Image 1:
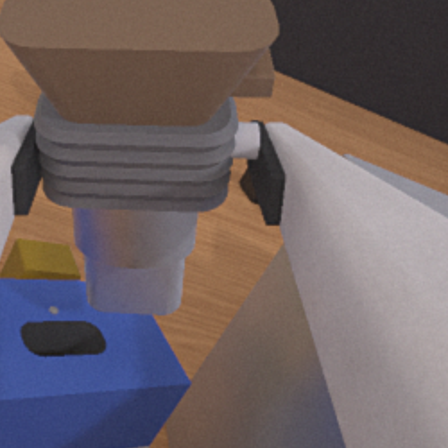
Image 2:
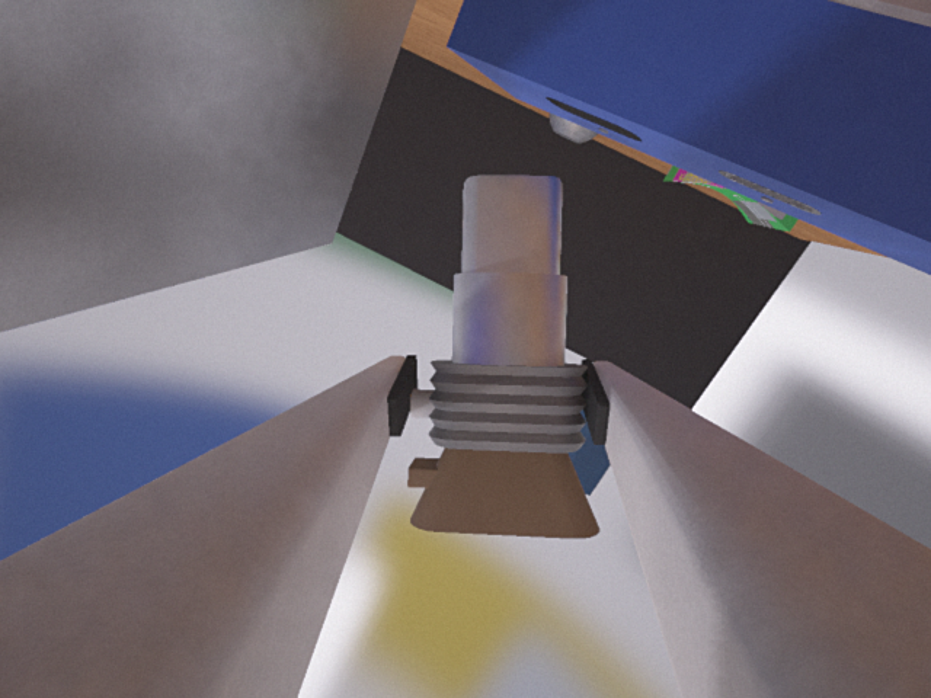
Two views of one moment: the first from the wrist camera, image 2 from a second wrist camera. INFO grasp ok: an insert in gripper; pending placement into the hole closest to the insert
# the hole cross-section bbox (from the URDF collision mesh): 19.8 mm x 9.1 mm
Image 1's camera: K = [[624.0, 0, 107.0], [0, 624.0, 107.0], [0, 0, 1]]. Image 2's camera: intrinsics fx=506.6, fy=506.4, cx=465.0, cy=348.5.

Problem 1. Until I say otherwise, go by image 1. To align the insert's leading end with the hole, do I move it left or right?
left
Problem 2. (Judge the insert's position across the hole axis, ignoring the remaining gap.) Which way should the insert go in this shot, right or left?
It should go left.
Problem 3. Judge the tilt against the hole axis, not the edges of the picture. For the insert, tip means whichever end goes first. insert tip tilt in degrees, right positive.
17
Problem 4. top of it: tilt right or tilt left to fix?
right
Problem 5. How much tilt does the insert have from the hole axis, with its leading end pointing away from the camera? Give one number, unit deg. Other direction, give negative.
26
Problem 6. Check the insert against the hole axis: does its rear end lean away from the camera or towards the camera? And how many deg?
towards, 26°
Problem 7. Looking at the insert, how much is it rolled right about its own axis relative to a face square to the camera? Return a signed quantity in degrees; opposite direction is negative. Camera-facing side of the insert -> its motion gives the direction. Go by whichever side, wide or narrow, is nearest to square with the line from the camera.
-2
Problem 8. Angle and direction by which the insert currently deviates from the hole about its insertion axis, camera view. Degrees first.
26° clockwise
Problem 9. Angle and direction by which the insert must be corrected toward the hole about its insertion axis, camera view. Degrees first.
26° counterclockwise
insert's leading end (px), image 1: (133, 296)
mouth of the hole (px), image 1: (64, 337)
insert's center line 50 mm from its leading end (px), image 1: (135, 107)
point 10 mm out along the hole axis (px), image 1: (83, 303)
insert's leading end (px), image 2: (512, 181)
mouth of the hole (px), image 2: (592, 119)
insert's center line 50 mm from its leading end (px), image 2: (505, 437)
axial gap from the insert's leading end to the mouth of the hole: 15.9 mm
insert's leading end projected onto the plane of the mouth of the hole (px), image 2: (551, 98)
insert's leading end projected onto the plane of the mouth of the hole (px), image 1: (101, 351)
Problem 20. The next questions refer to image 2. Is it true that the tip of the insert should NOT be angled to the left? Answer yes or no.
yes
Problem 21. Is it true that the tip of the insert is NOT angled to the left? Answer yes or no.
no
